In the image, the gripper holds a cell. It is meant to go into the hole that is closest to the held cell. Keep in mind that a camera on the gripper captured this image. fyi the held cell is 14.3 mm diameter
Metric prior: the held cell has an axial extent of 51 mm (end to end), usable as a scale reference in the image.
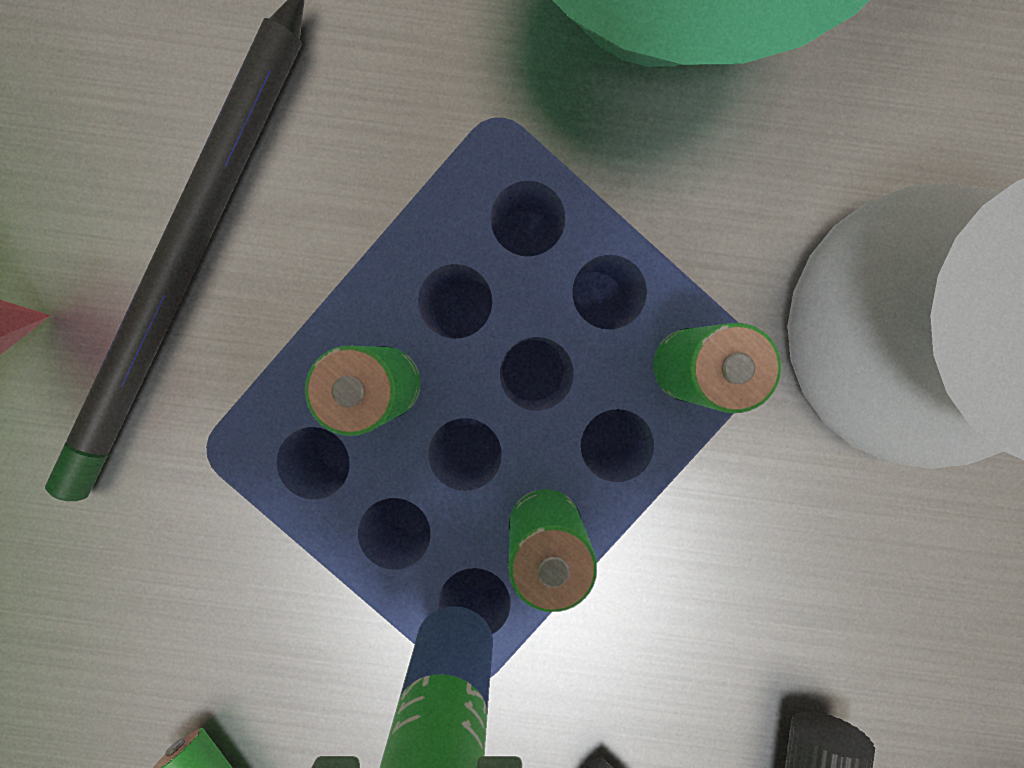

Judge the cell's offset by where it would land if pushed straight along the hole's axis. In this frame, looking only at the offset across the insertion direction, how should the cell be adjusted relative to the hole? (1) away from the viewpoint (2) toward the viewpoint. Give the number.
2

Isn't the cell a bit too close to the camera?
No

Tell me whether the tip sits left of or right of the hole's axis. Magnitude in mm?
Left, 2.4 mm

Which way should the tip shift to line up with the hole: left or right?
Right

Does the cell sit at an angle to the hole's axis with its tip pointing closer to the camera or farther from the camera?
Closer

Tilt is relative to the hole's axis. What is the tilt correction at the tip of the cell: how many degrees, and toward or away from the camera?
8° away from the camera

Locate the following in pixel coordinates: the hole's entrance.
[474, 603]

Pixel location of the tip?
[455, 640]

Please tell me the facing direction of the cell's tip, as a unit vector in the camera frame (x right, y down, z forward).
[0.01, -0.19, 0.98]

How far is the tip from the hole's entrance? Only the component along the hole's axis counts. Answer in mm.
9.2 mm

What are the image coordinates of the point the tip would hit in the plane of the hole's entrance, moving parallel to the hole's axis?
[459, 618]

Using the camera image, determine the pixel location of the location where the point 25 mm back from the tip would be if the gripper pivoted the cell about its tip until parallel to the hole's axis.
[438, 721]

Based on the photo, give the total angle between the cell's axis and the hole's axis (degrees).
8 degrees
